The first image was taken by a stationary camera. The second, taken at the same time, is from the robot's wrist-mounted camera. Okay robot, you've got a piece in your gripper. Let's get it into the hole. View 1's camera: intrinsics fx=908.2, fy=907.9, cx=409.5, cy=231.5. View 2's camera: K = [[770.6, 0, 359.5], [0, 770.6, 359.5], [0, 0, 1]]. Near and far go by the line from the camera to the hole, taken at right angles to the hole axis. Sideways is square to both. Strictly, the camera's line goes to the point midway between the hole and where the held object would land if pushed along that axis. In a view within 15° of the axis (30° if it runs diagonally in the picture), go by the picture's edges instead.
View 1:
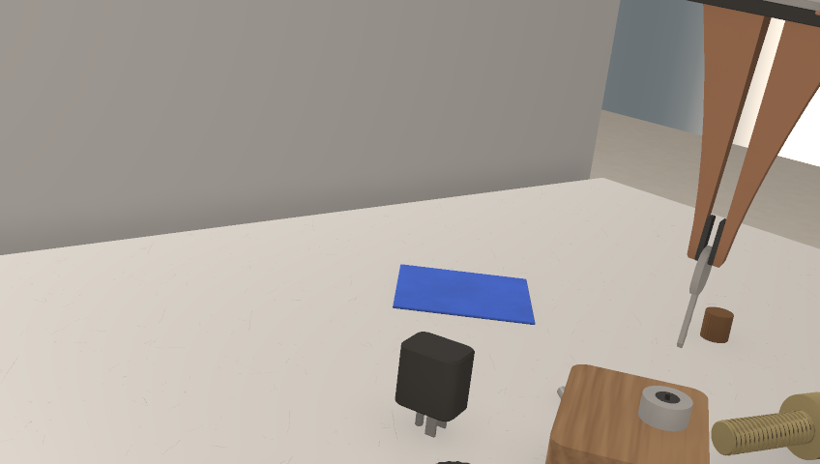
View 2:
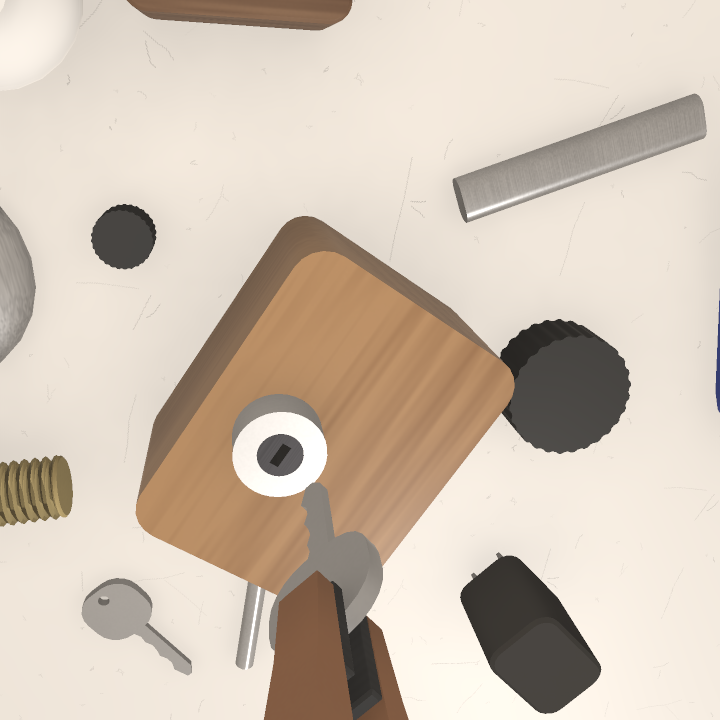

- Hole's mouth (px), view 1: [667, 397]
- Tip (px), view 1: [679, 346]
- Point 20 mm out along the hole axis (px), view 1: [675, 360]
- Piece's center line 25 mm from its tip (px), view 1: [694, 299]
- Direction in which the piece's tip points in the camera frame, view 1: [-0.17, 0.93, 0.33]
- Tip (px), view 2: [312, 488]
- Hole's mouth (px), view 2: [280, 455]
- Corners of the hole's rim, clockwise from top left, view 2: [282, 443], [291, 448], [277, 467], [269, 462]
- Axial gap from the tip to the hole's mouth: 31.2 mm
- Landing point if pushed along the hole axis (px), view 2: [299, 428]
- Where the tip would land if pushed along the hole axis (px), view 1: [666, 405]
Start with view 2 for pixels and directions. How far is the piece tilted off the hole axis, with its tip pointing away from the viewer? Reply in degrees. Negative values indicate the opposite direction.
+3
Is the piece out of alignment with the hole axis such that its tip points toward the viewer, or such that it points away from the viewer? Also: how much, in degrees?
3 degrees away
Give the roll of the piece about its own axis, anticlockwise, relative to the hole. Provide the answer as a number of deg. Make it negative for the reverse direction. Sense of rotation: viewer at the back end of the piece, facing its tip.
-14
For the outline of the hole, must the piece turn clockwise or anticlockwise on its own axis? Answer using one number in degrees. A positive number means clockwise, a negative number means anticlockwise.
-14
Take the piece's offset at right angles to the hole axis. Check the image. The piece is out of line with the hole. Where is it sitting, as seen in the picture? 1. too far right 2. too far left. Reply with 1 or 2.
1
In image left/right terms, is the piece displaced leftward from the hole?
No
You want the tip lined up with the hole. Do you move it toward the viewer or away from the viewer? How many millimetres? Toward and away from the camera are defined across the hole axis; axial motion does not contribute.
6.6 mm away
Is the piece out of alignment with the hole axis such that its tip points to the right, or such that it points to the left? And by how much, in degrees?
2 degrees right
